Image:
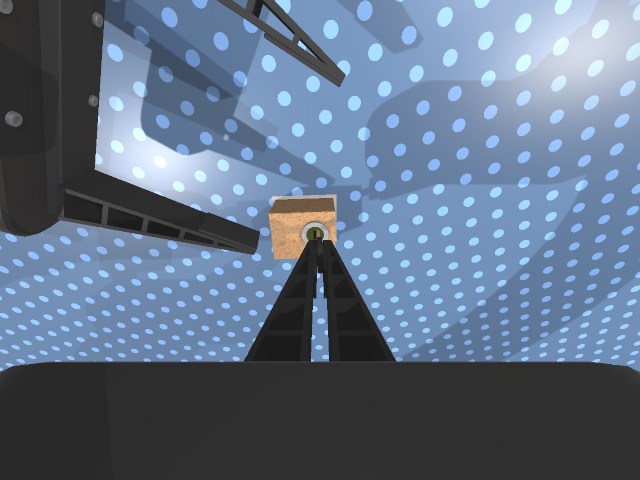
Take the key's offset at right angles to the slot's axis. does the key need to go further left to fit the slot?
yes
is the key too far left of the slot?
no
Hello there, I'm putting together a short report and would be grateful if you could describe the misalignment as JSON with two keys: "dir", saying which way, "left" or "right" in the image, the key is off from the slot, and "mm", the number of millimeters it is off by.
{"dir": "right", "mm": 2}
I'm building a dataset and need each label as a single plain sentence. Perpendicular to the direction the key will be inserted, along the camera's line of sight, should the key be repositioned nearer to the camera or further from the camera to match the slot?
It should be repositioned further from the camera.
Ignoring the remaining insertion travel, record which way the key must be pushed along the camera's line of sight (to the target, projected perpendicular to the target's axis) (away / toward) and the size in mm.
Away, 5 mm
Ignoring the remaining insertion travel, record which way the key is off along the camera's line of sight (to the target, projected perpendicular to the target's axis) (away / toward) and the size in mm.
Toward, 5 mm
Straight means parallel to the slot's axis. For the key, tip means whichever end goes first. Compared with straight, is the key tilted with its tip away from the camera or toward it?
It's tilted with its tip toward the camera.
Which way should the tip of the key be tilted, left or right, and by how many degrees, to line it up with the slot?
Right, 3 degrees
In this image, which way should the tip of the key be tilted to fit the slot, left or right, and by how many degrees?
Right, 3 degrees
